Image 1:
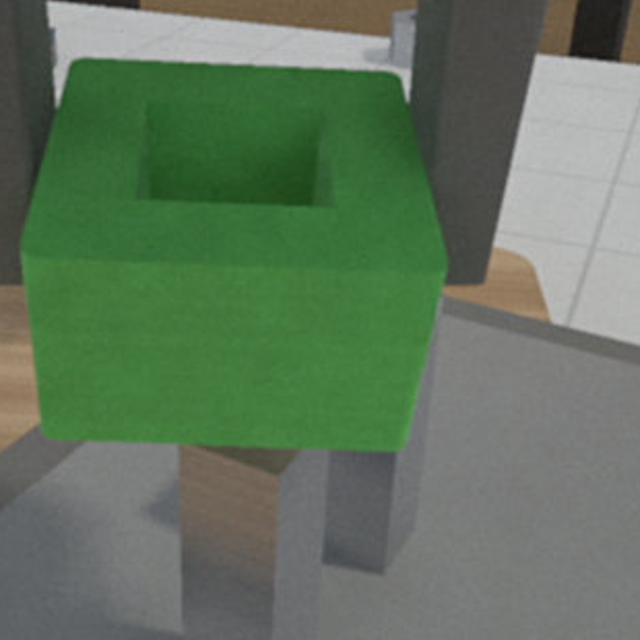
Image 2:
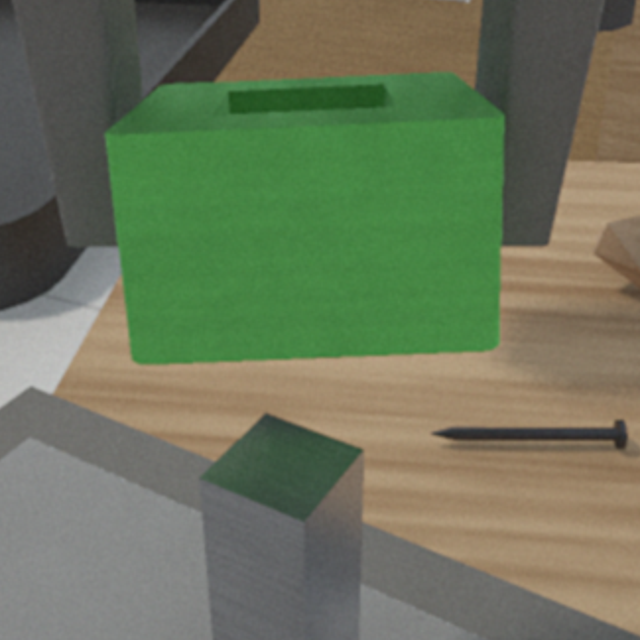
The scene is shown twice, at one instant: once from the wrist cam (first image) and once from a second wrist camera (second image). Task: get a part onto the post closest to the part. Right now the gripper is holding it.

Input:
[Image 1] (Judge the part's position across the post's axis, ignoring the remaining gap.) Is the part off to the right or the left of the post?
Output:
It's off to the left.

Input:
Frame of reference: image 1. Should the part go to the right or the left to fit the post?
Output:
It should go to the right.

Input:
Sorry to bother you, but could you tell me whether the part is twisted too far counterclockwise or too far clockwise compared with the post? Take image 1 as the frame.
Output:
Counterclockwise

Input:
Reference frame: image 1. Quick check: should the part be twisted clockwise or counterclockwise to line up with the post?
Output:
clockwise

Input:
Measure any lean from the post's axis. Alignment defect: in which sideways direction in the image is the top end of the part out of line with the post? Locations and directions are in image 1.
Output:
Right

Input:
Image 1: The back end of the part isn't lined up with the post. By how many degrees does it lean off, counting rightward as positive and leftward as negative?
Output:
+2°

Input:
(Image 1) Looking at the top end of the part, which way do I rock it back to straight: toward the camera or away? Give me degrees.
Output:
Away from the camera, 12°

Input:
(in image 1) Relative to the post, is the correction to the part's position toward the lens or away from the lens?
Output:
Away from the lens

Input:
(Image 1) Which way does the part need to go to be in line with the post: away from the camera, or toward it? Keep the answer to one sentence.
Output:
It needs to go away from the camera.
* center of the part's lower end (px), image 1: [226, 326]
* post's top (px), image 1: [255, 429]
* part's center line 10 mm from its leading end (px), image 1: [230, 238]
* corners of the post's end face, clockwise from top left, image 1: [177, 440], [236, 387], [331, 418], [278, 476]
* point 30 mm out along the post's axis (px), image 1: [261, 154]
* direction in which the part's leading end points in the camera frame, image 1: [-0.05, 0.75, 0.66]
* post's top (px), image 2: [283, 463]
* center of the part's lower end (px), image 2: [314, 297]
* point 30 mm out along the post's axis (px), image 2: [275, 181]
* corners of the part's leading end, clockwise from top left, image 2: [177, 257], [452, 246], [502, 352], [128, 367]
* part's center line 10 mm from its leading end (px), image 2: [309, 194]
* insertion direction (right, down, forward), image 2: [0.01, 0.86, 0.51]
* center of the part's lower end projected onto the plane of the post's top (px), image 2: [315, 426]
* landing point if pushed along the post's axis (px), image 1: [225, 461]

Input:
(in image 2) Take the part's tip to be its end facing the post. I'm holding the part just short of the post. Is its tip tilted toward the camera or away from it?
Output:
Toward the camera.

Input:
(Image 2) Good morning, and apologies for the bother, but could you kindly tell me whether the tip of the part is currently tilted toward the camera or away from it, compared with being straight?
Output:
Toward
